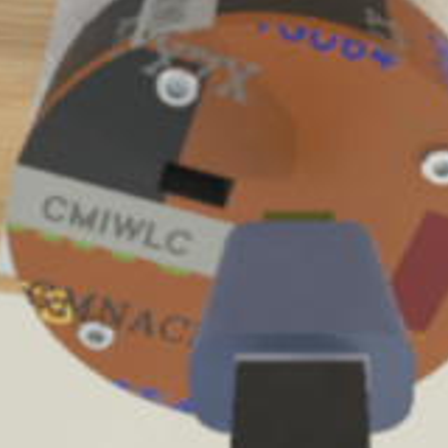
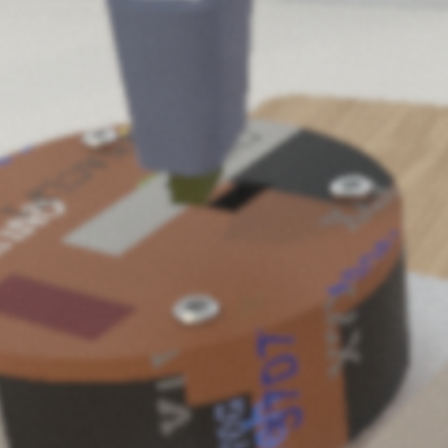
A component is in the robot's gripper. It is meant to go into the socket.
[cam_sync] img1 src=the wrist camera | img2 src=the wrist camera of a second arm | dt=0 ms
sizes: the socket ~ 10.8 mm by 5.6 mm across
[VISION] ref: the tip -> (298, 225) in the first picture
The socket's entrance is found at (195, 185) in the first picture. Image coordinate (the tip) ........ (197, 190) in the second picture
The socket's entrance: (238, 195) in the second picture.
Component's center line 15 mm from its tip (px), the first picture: (299, 288)
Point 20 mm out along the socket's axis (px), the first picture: (182, 268)
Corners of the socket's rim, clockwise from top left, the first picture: (166, 161), (233, 180), (223, 208), (157, 189)
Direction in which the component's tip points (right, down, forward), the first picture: [-0.01, -0.50, 0.87]
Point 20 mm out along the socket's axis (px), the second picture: (226, 80)
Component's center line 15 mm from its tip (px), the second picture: (190, 98)
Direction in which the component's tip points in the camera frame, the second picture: [0.02, 0.87, 0.49]
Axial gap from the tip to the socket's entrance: 8.8 mm
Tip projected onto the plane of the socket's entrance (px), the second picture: (203, 242)
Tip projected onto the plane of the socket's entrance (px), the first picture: (298, 191)
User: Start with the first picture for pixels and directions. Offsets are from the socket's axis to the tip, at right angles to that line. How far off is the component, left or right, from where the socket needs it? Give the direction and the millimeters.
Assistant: 16.2 mm right
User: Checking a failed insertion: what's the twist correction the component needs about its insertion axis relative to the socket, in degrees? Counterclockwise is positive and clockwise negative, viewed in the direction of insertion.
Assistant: -19.1°
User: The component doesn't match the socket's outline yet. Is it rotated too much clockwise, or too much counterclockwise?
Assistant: It's rotated too much counterclockwise.
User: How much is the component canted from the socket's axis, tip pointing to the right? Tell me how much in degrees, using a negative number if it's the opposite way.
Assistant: -0.8
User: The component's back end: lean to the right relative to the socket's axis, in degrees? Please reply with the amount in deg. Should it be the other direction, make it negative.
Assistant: 0.8
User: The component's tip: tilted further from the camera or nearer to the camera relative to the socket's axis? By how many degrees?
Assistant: 2.8 degrees further
